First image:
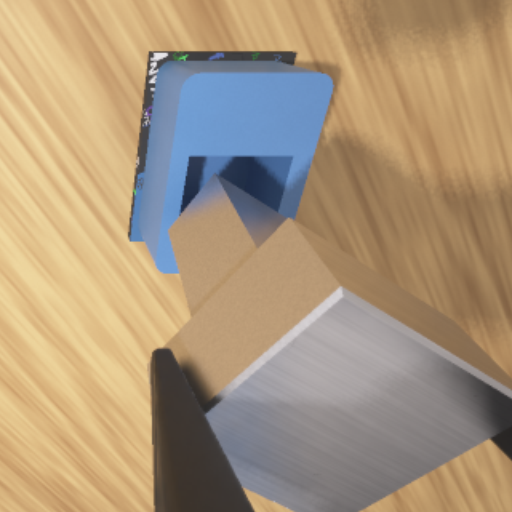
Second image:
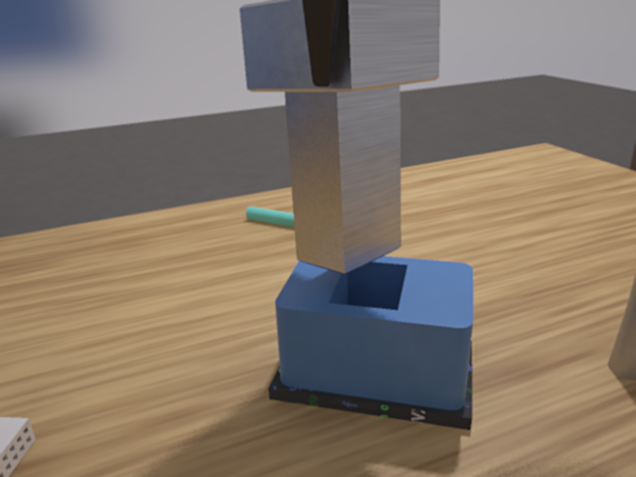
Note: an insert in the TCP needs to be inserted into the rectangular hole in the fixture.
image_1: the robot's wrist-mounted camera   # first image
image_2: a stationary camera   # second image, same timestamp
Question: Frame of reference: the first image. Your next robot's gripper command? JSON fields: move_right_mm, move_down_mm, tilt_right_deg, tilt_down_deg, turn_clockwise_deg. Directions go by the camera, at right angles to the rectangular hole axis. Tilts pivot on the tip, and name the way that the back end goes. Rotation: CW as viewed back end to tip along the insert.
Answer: {"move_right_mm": 2.8, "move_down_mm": -8.8, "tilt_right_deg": 6, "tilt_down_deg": -3, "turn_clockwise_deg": -29}

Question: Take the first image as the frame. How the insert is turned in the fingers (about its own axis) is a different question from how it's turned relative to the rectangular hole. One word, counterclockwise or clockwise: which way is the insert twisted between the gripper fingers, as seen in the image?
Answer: clockwise

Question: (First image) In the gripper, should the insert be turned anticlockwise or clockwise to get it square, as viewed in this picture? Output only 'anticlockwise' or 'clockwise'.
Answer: anticlockwise
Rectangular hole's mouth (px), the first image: (233, 192)
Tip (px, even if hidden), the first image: (229, 225)
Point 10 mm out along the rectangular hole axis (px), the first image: (243, 201)
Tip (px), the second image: (349, 255)
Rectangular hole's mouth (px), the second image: (370, 282)
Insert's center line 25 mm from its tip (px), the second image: (347, 194)
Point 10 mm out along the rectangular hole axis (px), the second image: (370, 260)
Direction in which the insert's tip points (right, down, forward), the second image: [0.06, 0.95, 0.32]
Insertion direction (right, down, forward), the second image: [0.03, 0.90, 0.43]
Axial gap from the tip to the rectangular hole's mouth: 9.9 mm
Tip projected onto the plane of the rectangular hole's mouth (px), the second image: (350, 277)
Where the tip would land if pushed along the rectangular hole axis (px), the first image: (220, 215)

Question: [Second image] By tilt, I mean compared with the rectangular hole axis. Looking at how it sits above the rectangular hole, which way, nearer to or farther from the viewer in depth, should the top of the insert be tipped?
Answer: Toward the viewer
